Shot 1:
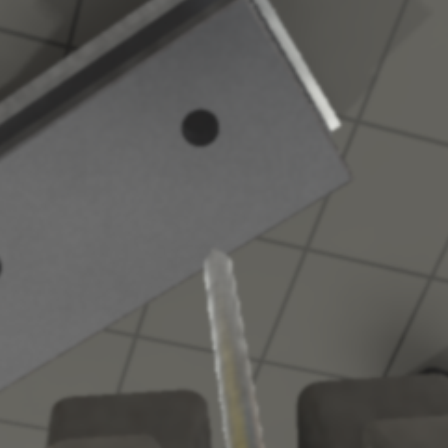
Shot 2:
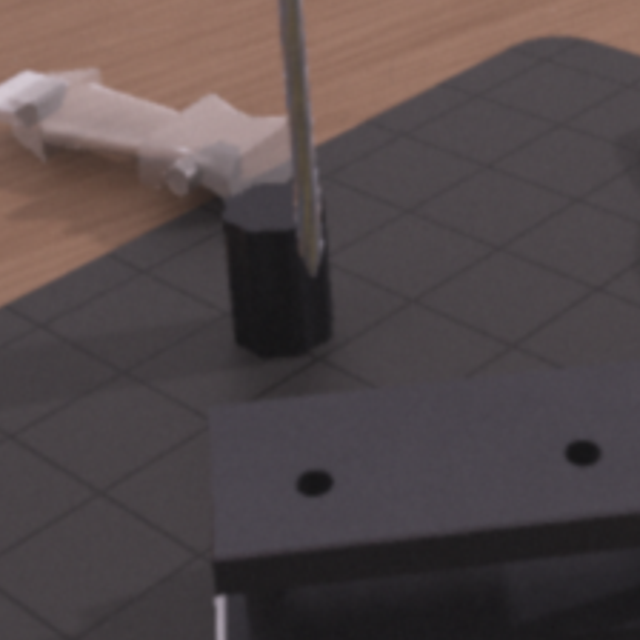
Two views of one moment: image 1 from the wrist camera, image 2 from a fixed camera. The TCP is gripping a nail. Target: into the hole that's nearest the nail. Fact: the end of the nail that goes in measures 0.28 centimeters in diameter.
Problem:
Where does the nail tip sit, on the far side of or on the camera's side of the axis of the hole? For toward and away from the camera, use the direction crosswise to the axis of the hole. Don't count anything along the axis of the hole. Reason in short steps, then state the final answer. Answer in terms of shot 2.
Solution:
Shot 2: tip at (313, 276), hole at (314, 483)
Shot 1: tip at (215, 249), hole at (200, 128)
Let g be the gap along the axis, d the offset away from shot 2's camera, and s the offset to the right in shot 2
s ≈ 1.9 mm
In shot 2 it looks 23.1 mm out along the axis: 0.73 g + 0.69 d = 23.1
In shot 1 it looks 12.2 mm out along the axis: 0.29 g + 0.87 d + 0.39 s = 12.2
Solving: g = 28.0 mm, d = 3.8 mm
So: Far side
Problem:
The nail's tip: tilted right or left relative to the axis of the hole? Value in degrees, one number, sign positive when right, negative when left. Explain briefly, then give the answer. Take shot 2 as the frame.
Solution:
Tip at (313, 276)
30 mm back along its center line: (294, 56)
If it were straight, that would be at (295, 57)
The difference has a component of 0.9 px left
At about 9.13 px/mm, that's 0.9 / 9.13 = 0.1 mm
Its tail end leans asin(0.1 / 30) = 0° that way
So: 0
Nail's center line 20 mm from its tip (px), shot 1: (228, 337)
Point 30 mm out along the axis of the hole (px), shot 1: (212, 216)
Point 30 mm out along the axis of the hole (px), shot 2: (297, 285)
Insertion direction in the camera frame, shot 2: [0.04, 0.89, 0.46]
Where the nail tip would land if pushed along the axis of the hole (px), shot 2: (328, 459)
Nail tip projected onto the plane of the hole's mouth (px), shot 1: (203, 162)
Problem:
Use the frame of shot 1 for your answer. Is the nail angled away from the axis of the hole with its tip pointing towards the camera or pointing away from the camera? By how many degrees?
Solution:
0°
